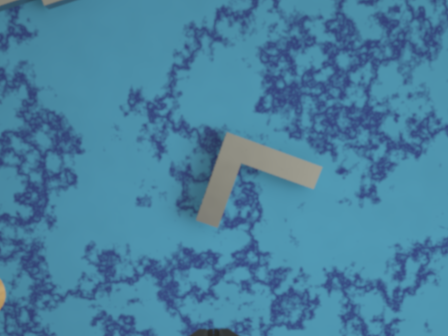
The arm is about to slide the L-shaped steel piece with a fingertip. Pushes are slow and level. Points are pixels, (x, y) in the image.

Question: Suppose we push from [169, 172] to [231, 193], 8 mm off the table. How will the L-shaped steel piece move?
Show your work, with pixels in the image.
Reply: In the image, it goes mostly right.
The center of mass is at [248, 173].
The push's line passes below the center of mass.
Pushing right, below the center of mass, turns it counterclockwise.
Answer: It slides, and turns counterclockwise by about 25° (seen from above).
